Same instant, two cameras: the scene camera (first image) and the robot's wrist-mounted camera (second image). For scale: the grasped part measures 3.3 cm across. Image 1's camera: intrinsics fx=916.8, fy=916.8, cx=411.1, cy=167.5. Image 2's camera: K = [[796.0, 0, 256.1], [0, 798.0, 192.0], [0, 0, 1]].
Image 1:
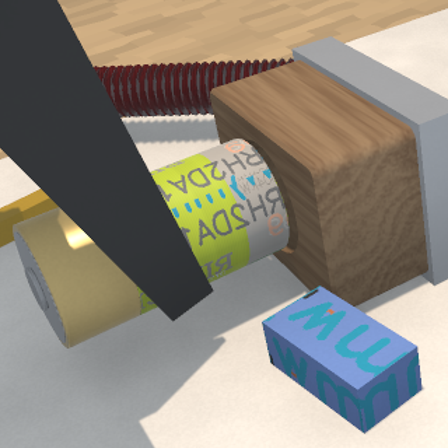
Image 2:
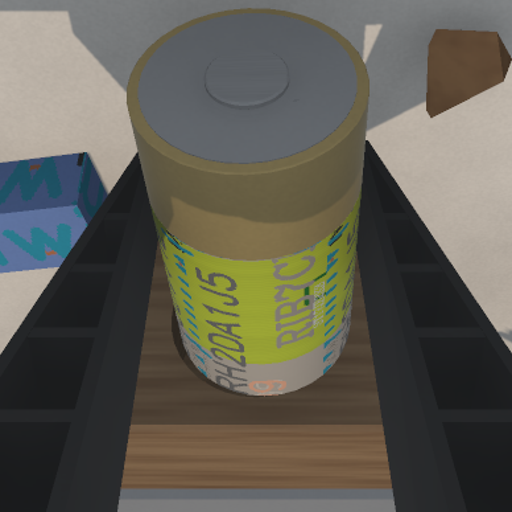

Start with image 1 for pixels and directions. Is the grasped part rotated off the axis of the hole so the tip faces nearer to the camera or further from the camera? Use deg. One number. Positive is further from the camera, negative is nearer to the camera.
2
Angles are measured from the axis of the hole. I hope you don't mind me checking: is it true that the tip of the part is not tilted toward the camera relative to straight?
Yes
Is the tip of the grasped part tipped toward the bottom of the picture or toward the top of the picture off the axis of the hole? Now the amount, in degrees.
Up, 1°
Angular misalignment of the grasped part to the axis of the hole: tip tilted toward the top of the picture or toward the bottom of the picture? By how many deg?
Up, 1°
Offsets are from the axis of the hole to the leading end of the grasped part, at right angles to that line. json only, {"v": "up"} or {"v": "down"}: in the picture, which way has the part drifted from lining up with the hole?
{"v": "up"}
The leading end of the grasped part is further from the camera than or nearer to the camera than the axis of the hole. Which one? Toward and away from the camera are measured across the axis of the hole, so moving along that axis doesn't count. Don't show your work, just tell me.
Further
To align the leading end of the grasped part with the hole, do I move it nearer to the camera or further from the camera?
Nearer
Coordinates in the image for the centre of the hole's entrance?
(268, 197)
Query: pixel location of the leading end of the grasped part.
(259, 194)
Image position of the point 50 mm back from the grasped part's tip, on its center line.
(83, 269)
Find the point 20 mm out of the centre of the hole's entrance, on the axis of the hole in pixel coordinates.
(201, 223)
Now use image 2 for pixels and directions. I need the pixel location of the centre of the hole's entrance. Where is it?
(256, 318)
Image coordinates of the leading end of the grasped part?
(264, 317)
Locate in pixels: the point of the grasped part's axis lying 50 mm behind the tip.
(251, 138)
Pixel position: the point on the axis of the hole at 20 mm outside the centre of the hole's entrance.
(256, 259)
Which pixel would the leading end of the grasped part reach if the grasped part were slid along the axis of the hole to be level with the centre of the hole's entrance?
(264, 322)
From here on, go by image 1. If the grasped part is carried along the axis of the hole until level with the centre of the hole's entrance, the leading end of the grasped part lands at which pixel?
(265, 191)
